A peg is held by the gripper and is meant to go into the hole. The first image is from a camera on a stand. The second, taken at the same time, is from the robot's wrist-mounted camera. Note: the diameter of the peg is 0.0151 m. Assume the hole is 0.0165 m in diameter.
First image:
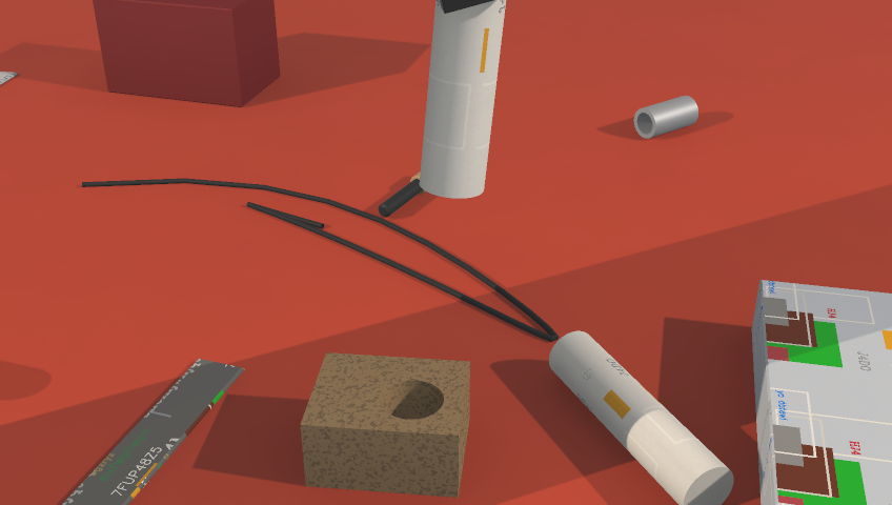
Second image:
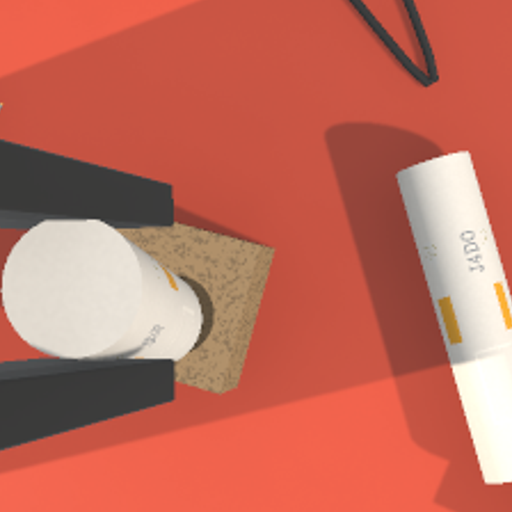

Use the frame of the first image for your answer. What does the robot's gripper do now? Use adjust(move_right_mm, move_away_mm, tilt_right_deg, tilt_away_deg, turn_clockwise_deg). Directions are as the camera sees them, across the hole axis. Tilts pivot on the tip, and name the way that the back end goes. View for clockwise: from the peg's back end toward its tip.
adjust(-10.4, -2.0, -6, -5, 0)
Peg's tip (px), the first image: (451, 186)
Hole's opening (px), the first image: (412, 399)
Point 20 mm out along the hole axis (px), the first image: (410, 335)
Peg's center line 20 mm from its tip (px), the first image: (460, 103)
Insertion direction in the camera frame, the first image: [0.00, 0.87, 0.50]
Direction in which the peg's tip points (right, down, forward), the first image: [-0.09, 0.91, 0.41]
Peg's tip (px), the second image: (154, 318)
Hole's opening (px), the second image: (175, 314)
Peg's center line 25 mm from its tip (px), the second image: (130, 309)
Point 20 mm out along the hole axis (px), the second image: (151, 316)
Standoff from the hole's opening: 60.2 mm
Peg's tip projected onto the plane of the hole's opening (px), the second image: (225, 312)
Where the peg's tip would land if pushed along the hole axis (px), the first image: (452, 393)

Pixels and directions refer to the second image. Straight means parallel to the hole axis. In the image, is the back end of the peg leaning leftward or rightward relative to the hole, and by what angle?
Rightward, 6°

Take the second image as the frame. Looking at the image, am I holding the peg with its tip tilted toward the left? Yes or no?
Yes
